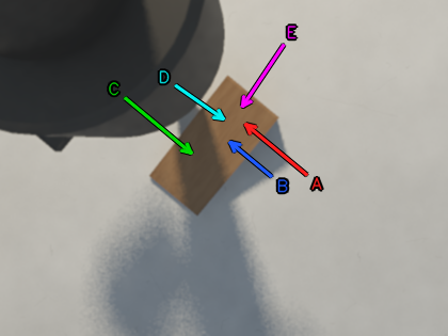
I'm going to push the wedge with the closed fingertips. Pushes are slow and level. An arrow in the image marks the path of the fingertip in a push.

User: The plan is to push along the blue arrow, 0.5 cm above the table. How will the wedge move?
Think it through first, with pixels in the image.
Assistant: The push goes from [271, 176] to [230, 142].
In the image, it goes mostly left.
The center of mass is at [223, 135].
The push's line passes through the center of mass.
Pushing left, through the center of mass, slides it with almost no turn.
Answer: It slides along with almost no turn.
